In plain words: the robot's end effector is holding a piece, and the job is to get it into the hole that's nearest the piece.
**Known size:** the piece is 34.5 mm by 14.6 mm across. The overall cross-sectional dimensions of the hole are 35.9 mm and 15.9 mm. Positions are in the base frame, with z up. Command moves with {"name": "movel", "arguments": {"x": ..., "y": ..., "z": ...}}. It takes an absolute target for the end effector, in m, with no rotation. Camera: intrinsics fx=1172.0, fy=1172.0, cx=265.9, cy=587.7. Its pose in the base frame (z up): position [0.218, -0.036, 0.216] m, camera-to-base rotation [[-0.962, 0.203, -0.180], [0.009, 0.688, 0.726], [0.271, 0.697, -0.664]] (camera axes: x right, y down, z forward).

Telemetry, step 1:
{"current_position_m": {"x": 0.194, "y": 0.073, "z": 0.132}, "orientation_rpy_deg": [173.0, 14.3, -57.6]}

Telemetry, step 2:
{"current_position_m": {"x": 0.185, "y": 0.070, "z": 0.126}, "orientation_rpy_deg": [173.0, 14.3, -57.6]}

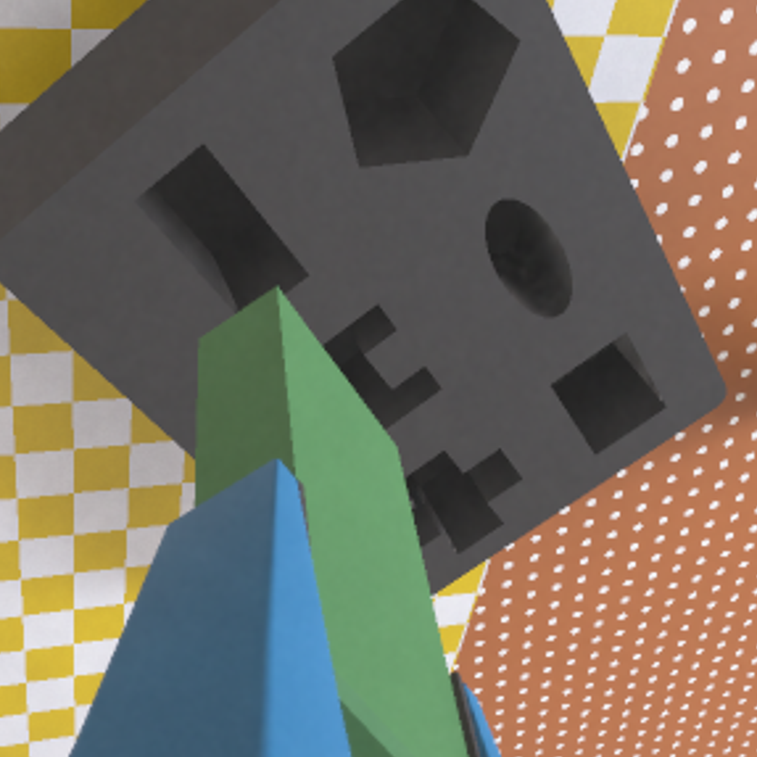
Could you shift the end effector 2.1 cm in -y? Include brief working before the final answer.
Now at {"x": 0.185, "y": 0.070, "z": 0.126}
Move by {"x": 0.000, "y": -0.021, "z": 0.000}
x: 0.185 + 0.000 = 0.185
y: 0.070 - 0.021 = 0.049
z: 0.126 + 0.000 = 0.126
Answer: {"name": "movel", "arguments": {"x": 0.185, "y": 0.049, "z": 0.126}}
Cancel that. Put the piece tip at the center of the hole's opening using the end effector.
{"name": "movel", "arguments": {"x": 0.185, "y": 0.071, "z": 0.077}}
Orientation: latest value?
[173.0, 14.3, -57.6]
